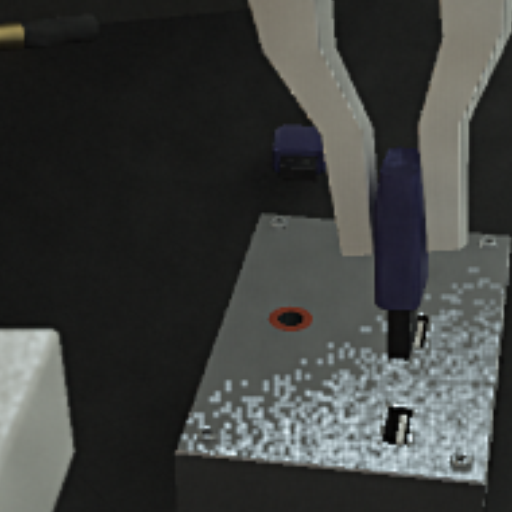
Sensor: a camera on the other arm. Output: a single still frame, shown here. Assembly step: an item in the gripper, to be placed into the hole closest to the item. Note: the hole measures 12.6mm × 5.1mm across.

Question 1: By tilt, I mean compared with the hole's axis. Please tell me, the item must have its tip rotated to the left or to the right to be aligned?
To the left.
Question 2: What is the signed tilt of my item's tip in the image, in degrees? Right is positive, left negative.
2°
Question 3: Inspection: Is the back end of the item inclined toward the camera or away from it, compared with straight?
The back end is inclined 6° away from the camera.
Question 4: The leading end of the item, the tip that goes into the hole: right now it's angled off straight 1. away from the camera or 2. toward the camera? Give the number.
2
